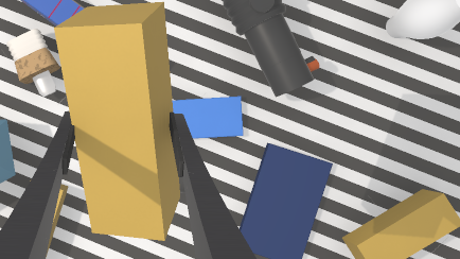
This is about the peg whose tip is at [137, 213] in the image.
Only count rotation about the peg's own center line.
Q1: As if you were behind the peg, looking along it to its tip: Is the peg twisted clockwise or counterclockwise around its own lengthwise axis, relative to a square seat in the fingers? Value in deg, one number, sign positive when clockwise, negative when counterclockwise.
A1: 17

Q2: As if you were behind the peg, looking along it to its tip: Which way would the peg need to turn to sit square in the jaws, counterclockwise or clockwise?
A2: counterclockwise

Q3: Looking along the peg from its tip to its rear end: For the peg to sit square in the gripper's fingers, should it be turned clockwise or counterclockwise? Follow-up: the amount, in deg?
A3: 17 deg clockwise
